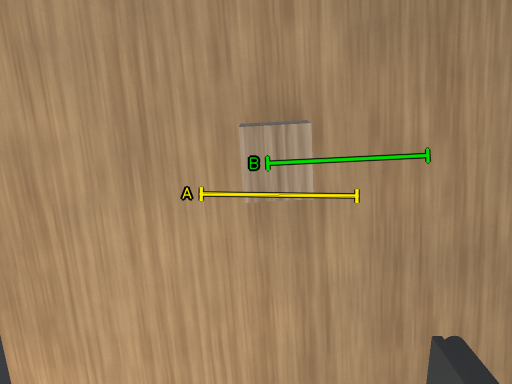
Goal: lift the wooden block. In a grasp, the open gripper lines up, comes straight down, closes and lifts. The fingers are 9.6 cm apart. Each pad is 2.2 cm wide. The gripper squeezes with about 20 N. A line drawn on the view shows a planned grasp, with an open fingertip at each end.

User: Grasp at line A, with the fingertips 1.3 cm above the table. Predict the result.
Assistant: It's held firmly, and lifts cleanly.
